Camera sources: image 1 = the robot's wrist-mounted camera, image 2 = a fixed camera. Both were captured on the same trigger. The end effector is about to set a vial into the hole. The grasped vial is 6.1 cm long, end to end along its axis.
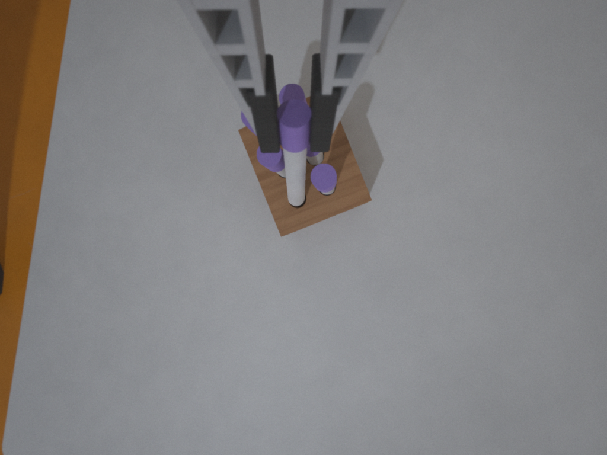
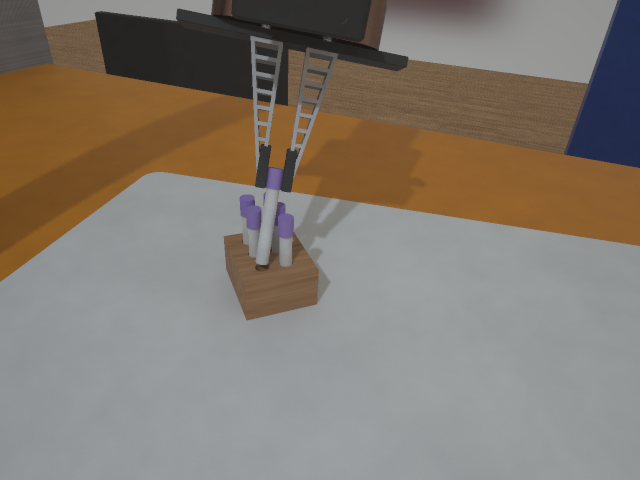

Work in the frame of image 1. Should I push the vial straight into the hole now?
Not yet. Tilt the vial's back end 7 deg to the left and 20 deg toward the bottom of the picture, pivoting on its tip. Then guide it straight in.
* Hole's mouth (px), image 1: [297, 198]
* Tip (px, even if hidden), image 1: [296, 198]
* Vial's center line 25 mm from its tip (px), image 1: [295, 174]
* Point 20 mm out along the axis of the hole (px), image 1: [290, 195]
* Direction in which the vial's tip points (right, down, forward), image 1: [-0.01, 0.28, 0.96]
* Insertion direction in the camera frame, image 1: [0.12, -0.06, 0.99]
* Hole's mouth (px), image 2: [261, 267]
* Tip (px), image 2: [261, 263]
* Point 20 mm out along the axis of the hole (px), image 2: [261, 240]
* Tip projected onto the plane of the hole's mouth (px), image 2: [261, 267]
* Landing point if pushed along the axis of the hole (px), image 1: [297, 199]
